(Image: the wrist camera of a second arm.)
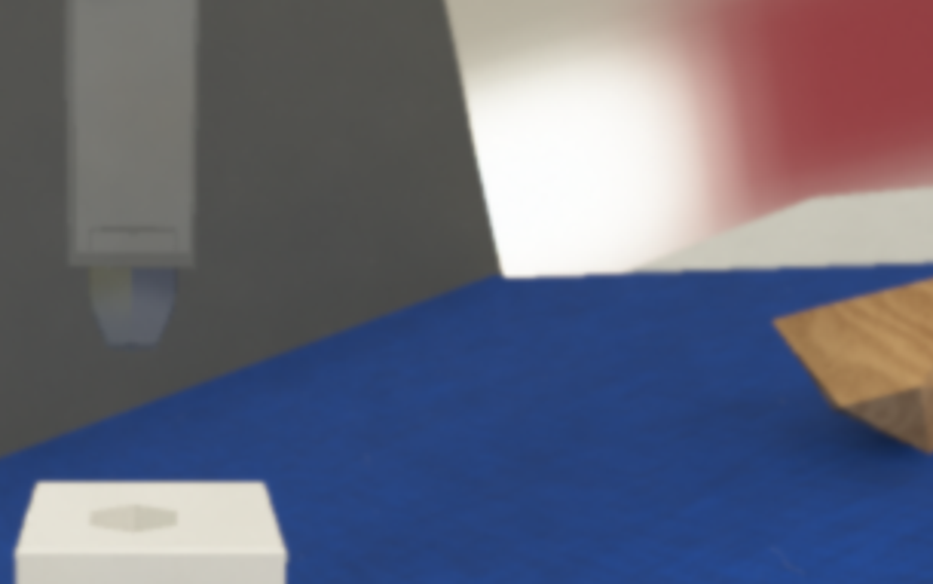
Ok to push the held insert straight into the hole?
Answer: Yes. It's lined up and straight, so slide it straight in.
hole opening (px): (133, 518)
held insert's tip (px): (132, 346)
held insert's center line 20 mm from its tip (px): (132, 148)
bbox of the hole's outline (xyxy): [88, 504, 177, 532]
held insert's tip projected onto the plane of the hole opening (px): (132, 518)
